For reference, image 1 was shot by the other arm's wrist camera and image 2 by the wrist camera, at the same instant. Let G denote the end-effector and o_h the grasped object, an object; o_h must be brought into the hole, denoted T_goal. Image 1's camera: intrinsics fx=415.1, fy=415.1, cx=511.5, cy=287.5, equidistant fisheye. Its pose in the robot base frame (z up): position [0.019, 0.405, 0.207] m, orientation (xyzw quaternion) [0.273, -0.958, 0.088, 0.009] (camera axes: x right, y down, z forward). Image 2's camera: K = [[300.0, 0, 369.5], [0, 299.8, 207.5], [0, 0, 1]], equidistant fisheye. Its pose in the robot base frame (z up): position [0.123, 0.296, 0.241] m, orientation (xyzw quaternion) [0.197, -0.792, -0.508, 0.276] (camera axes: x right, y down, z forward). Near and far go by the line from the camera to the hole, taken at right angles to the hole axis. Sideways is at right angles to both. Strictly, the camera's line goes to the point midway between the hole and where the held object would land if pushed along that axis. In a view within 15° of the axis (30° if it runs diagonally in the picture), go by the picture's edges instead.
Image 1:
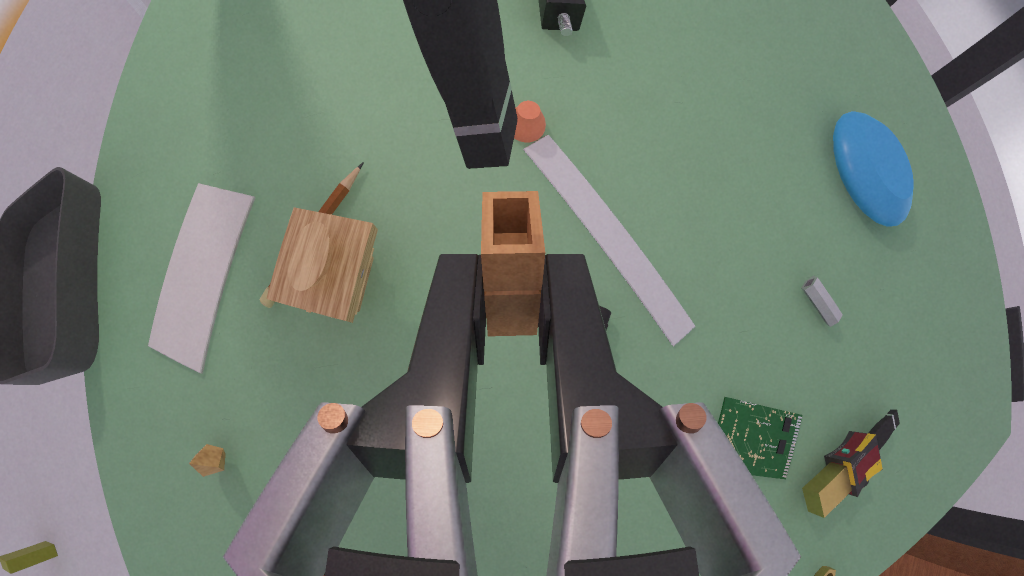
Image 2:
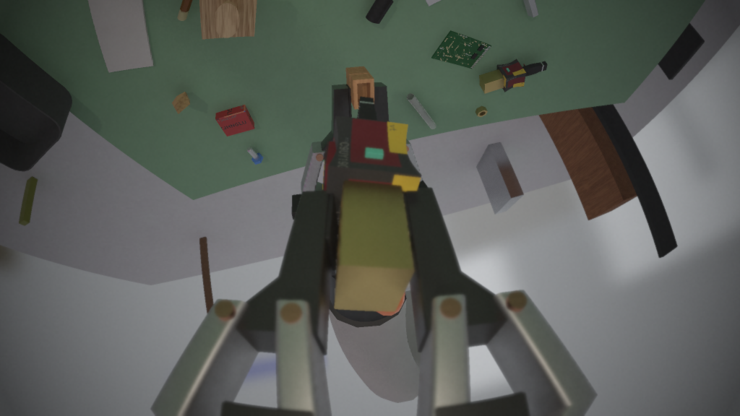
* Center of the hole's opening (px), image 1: x=511, y=219
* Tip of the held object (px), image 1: x=494, y=144
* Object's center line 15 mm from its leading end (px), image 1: x=472, y=61
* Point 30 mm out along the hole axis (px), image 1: x=512, y=72
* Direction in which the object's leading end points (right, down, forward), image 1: [0.18, 0.55, 0.81]
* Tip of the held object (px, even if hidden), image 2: x=365, y=107
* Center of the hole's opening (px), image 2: x=364, y=94
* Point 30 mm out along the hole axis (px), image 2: x=376, y=115
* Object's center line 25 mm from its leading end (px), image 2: x=365, y=132
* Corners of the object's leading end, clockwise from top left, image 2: x=360, y=96, x=373, y=98, x=369, y=118, x=357, y=117
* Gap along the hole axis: 0.0178 m
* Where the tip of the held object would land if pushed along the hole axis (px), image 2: x=358, y=96
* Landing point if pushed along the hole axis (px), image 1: x=496, y=223
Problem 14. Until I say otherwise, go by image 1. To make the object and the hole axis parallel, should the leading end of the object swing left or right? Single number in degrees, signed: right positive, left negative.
-10
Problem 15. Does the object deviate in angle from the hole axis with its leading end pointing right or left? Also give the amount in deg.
10° right
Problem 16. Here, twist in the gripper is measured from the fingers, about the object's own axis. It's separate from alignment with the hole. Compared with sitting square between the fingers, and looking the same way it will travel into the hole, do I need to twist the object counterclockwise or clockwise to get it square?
counterclockwise
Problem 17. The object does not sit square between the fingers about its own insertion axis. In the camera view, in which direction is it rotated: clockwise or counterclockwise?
Clockwise
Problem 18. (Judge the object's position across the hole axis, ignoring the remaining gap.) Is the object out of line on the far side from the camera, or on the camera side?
On the camera side, 0.9 mm.
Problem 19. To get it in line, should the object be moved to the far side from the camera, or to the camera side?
To the far side from the camera, 0.9 mm.
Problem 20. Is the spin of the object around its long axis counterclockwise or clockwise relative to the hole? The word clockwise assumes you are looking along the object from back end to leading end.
Clockwise
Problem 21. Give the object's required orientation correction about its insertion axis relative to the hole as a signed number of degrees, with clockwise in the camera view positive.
-9°
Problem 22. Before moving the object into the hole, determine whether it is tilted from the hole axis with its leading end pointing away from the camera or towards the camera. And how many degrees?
3° away
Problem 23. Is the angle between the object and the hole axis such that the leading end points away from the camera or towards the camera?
Away
